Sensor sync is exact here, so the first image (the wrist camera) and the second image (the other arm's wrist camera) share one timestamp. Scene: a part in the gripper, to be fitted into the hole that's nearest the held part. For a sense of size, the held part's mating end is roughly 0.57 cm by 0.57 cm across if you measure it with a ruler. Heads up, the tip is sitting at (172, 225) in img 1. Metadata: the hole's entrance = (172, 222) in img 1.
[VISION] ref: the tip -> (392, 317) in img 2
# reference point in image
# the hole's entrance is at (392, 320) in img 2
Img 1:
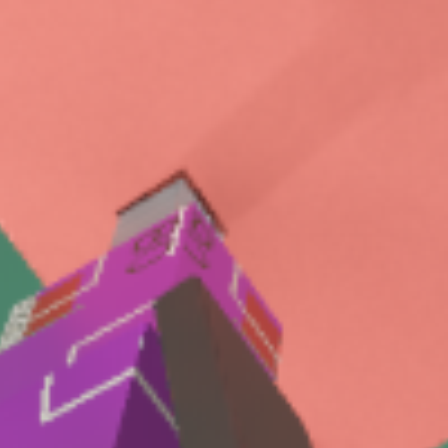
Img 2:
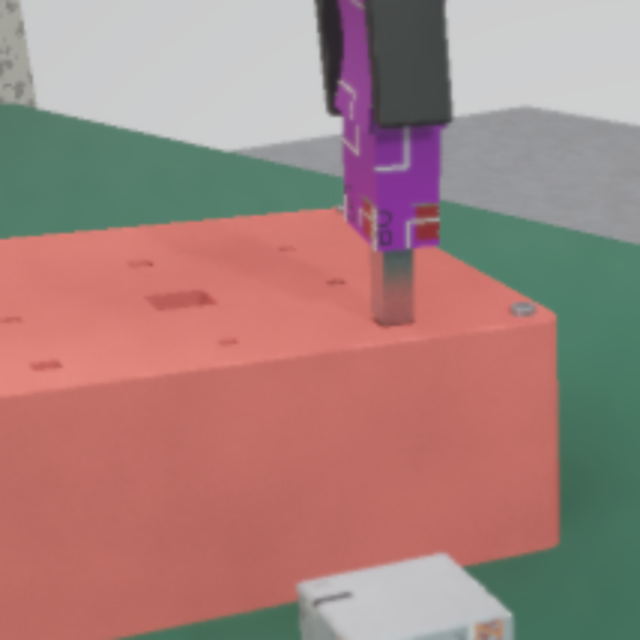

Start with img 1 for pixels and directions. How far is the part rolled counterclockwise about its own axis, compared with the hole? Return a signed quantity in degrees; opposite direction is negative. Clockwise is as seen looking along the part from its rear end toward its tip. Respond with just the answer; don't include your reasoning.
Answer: 0
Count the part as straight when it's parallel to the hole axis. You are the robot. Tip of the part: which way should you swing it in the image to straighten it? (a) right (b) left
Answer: b
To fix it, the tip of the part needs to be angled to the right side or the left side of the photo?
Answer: It needs to be angled to the left side.
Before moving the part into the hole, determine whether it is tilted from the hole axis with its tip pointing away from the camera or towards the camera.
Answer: Towards
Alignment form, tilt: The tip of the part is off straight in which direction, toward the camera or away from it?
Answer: The tip is off straight by 5° toward the camera.
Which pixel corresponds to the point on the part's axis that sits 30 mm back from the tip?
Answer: (119, 424)
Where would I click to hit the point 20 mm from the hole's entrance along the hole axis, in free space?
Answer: (176, 322)
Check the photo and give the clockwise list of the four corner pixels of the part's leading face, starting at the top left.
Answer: (120, 214), (182, 177), (224, 237), (162, 272)
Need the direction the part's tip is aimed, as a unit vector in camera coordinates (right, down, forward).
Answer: [0.13, -0.49, 0.86]
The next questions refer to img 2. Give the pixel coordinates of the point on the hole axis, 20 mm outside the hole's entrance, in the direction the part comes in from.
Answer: (384, 203)
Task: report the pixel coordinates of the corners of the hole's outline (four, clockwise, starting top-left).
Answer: (369, 318), (403, 314), (416, 323), (382, 327)
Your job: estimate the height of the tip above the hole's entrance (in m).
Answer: 0.001 m
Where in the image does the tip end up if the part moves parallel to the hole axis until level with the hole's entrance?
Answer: (392, 320)
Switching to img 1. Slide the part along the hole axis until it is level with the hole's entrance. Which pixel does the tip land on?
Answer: (172, 223)
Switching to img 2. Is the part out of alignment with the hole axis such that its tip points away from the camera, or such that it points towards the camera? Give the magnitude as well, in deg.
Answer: Away, 8°
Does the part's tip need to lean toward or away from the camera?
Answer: It needs to lean toward the camera.
